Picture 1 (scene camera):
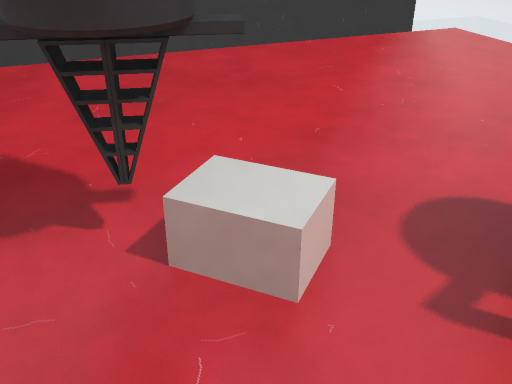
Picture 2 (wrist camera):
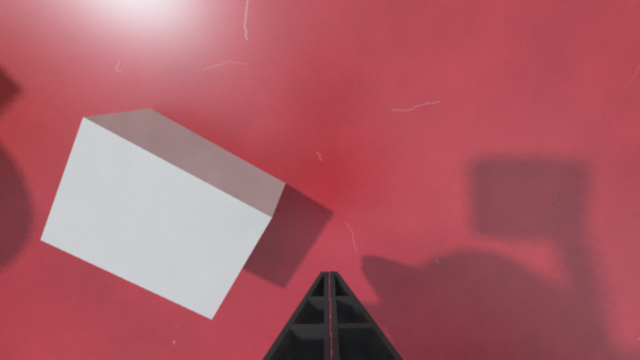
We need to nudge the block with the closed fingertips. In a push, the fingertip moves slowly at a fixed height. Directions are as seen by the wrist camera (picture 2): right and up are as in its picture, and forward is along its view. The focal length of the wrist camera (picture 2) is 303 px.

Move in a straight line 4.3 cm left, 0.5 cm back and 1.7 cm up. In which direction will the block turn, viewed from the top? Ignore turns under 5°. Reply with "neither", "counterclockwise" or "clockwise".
neither

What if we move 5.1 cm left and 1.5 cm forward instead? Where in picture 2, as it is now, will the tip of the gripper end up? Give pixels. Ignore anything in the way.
[205, 269]

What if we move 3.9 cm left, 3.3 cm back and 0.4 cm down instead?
[180, 342]

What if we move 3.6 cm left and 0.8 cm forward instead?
[236, 274]

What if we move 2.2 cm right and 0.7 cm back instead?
[393, 288]

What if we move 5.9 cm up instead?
[329, 118]
